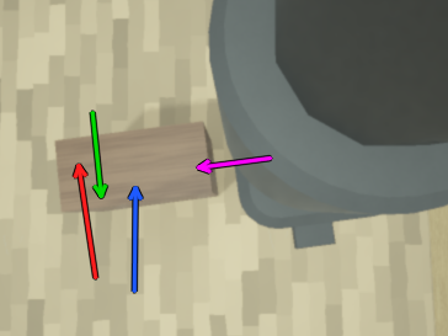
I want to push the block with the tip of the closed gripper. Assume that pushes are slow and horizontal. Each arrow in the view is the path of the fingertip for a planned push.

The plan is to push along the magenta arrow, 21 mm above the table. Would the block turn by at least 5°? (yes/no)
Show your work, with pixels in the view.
The push goes from (270, 158) to (199, 167).
In the view, it goes mostly left.
The center of mass is at (147, 172).
The push's line passes through the center of mass.
Pushing left, through the center of mass, slides it with almost no turn.
Answer: no
